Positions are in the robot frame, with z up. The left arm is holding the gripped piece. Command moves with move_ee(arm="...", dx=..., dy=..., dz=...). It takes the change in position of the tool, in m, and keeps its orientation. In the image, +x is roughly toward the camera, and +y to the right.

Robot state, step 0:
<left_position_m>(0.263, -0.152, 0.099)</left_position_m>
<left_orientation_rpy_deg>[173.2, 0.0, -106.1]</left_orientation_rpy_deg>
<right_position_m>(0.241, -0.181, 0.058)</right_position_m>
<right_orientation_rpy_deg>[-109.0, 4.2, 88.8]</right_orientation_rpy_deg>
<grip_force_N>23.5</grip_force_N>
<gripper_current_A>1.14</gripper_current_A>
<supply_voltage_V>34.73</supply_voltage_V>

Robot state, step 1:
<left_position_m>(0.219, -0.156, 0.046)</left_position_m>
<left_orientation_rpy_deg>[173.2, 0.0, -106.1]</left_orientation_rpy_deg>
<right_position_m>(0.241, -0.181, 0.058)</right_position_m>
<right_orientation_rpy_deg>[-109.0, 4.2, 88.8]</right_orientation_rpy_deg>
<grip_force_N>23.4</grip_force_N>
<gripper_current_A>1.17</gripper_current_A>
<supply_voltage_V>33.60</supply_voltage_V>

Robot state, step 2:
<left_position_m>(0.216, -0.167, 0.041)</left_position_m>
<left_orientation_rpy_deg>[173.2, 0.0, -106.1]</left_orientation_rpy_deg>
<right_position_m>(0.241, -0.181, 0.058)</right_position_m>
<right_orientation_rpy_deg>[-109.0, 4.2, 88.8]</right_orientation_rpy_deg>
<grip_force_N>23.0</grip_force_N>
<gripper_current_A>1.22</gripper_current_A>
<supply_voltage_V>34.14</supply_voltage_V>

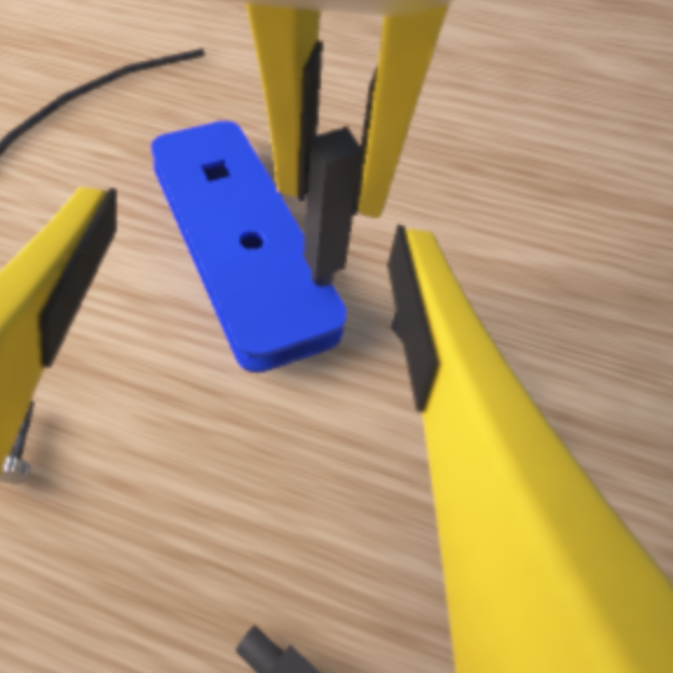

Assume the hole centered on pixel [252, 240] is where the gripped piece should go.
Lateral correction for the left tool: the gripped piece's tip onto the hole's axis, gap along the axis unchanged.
move_ee(arm="left", dx=-0.012, dy=-0.017, dz=0.000)
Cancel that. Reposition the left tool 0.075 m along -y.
move_ee(arm="left", dx=0.000, dy=-0.075, dz=0.000)
